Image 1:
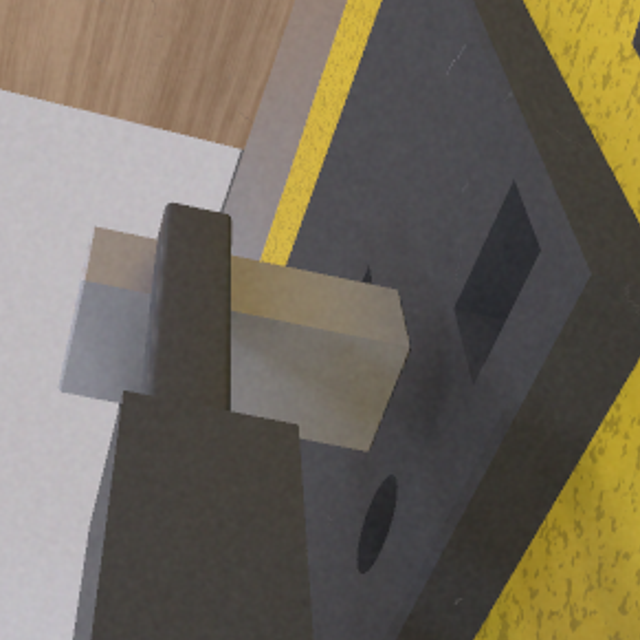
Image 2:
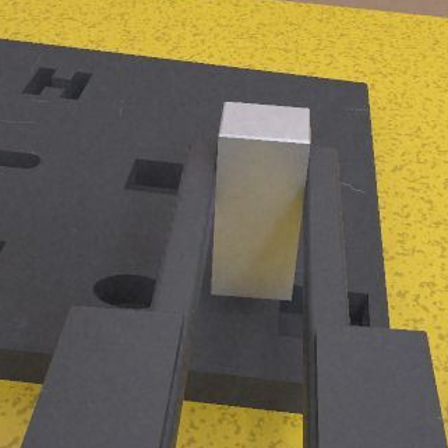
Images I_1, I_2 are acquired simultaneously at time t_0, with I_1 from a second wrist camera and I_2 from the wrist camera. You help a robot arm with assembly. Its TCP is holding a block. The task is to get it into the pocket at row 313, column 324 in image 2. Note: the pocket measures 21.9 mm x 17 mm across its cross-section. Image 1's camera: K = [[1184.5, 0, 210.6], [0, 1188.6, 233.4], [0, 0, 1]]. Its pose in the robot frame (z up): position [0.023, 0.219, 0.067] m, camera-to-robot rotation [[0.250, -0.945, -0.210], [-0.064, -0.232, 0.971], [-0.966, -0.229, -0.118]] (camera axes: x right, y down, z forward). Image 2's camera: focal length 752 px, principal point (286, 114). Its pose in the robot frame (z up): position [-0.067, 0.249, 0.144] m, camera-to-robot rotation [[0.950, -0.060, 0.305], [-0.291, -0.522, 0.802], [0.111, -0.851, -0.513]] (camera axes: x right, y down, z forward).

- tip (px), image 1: (385, 370)
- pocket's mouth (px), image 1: (493, 281)
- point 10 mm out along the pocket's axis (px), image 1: (421, 264)
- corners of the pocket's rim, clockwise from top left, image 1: (514, 179), (541, 250), (473, 386), (453, 308)
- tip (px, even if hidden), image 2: (252, 278)
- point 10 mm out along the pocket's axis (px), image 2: (330, 283)
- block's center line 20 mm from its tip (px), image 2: (258, 211)
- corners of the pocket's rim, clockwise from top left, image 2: (281, 283), (368, 293), (371, 346), (277, 335)
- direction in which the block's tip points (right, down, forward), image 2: [-0.08, 0.85, 0.52]
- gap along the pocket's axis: 8.5 mm
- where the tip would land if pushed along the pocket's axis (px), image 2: (249, 304)
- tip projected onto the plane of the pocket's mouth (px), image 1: (443, 384)
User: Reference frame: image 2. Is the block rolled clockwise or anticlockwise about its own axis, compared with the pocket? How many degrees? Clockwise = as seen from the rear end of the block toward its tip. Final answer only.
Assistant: 2° anticlockwise
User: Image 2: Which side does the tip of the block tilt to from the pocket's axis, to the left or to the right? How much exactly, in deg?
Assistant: 1° right
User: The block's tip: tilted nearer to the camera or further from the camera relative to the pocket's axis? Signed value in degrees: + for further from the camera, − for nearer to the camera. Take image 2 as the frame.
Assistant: 0
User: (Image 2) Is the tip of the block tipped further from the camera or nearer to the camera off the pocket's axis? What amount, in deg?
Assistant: 0°
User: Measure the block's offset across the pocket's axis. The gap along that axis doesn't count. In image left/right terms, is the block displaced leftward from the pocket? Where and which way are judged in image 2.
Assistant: Yes
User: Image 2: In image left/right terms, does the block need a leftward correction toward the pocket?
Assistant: No
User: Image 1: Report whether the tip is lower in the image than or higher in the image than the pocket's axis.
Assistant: lower
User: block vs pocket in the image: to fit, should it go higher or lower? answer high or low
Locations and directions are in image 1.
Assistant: high
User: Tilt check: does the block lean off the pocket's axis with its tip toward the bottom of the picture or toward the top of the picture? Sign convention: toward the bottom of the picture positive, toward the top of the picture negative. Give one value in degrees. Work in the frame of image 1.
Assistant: -1
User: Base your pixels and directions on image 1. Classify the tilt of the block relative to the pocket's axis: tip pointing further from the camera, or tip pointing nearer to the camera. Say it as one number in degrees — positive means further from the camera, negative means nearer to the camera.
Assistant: -1
